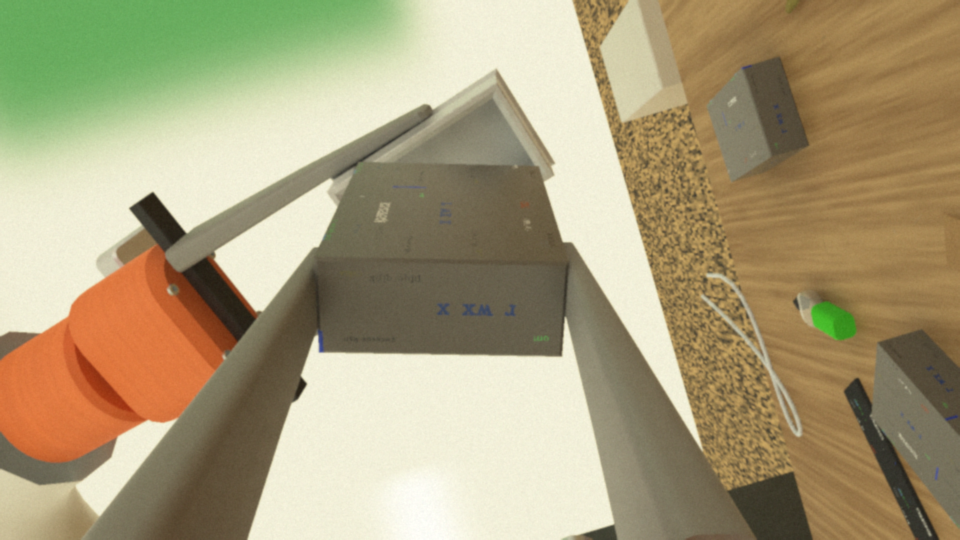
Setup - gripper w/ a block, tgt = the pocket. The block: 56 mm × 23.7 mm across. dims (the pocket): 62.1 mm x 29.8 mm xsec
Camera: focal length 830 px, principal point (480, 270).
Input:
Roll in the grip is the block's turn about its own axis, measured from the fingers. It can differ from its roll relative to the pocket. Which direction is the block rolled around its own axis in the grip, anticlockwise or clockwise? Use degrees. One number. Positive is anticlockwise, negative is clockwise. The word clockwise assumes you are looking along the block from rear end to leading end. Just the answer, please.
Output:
-2
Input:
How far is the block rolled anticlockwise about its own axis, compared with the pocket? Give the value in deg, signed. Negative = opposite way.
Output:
-34
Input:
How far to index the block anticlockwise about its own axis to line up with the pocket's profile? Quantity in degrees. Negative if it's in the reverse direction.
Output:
34
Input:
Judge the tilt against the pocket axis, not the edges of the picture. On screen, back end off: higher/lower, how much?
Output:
Lower, 2°
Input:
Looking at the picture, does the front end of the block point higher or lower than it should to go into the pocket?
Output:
higher
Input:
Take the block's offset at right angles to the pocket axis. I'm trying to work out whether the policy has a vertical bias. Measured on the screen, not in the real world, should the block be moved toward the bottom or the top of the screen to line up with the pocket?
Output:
Bottom
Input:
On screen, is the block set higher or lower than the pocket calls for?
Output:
higher
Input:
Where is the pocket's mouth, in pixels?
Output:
(440, 184)
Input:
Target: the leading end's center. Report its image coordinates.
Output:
(448, 199)
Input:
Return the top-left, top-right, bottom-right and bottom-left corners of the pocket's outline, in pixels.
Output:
(342, 196), (492, 99), (538, 172), (391, 263)
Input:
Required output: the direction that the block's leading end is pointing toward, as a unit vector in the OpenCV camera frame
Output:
[-0.02, -0.37, 0.93]
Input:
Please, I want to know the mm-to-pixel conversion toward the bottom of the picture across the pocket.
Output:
2.8
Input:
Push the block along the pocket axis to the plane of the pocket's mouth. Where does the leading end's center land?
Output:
(450, 179)
